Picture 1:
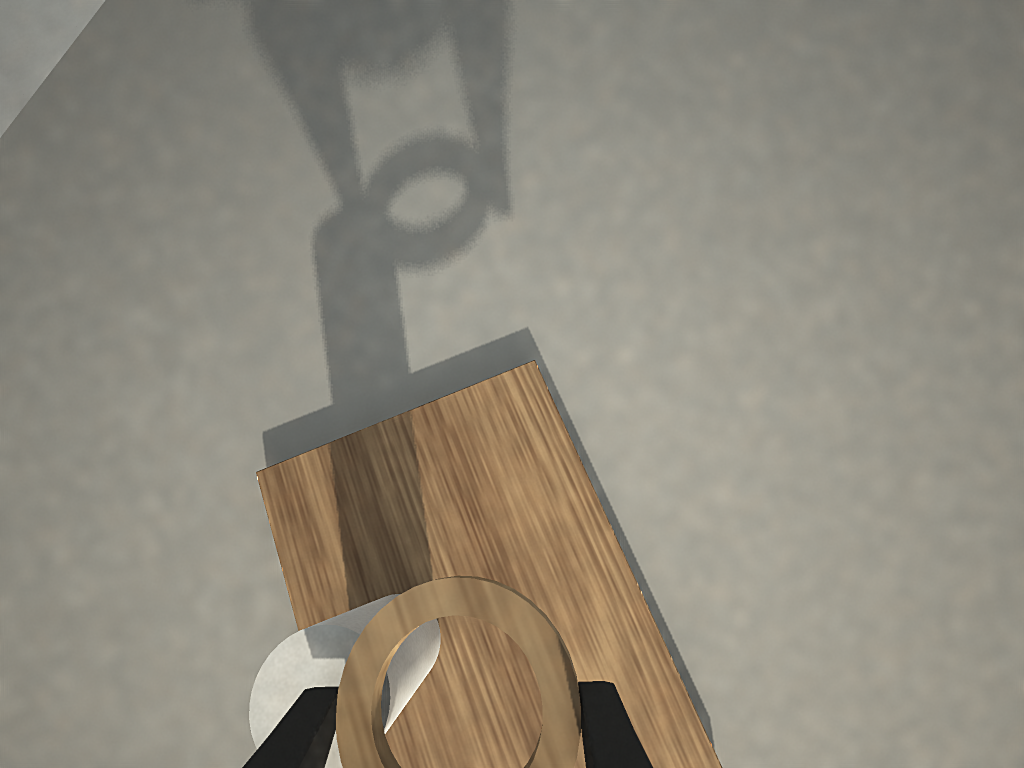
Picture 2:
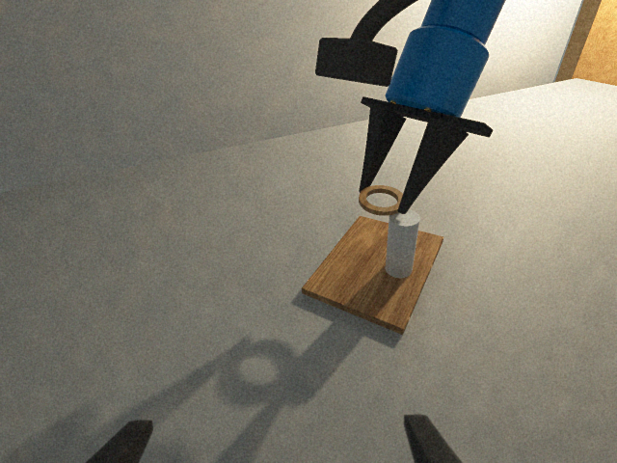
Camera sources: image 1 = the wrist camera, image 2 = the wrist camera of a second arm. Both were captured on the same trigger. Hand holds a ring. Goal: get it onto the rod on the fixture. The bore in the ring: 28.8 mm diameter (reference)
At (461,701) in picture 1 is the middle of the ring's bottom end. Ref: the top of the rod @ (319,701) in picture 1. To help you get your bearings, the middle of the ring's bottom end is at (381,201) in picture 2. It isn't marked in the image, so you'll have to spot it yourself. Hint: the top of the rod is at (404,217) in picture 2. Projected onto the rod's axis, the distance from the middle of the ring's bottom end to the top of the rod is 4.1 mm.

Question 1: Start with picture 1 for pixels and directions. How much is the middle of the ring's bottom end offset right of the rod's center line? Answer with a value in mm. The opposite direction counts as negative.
26.2
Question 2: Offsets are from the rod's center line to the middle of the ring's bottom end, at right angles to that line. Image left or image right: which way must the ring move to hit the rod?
Image left
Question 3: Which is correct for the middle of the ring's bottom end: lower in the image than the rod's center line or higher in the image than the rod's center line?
higher
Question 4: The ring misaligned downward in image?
No
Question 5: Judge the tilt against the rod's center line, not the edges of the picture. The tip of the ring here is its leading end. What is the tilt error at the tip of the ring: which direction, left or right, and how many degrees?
Right, 5.1°
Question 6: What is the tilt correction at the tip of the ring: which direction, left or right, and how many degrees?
Left, 5.1°
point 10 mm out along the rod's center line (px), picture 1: (297,719)
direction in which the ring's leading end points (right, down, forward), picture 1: [0.11, 0.28, 0.95]
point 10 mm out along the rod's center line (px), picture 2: (405,207)
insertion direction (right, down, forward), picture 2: [0.09, 0.79, 0.61]
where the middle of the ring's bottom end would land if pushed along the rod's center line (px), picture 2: (381,205)
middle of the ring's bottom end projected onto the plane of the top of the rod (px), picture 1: (463,694)
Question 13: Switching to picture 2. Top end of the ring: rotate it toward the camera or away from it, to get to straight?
Away
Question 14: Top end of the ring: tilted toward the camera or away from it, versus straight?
Toward
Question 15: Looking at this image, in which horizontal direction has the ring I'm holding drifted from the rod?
To the left.
